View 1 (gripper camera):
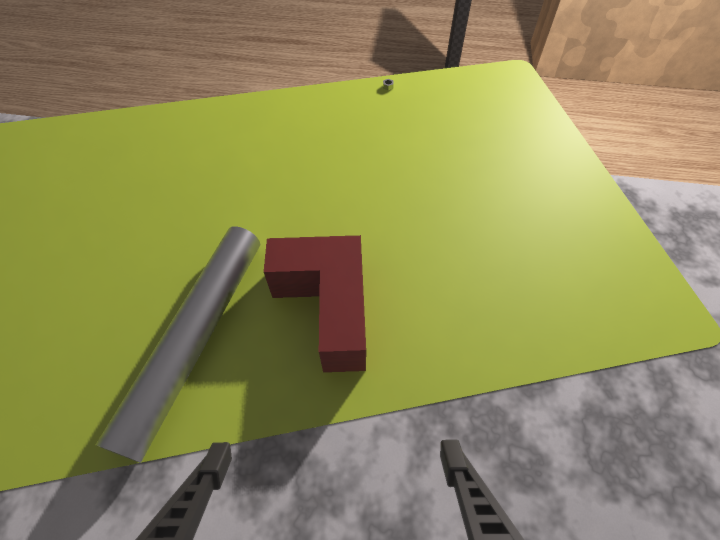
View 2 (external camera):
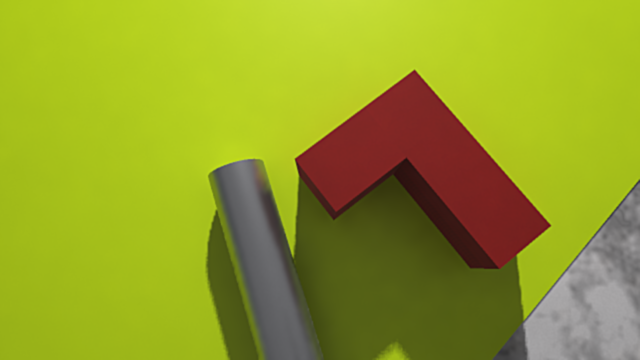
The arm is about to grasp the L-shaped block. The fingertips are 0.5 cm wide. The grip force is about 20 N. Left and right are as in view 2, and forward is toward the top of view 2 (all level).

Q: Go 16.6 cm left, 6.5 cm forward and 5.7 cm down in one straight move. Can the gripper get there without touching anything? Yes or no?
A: No
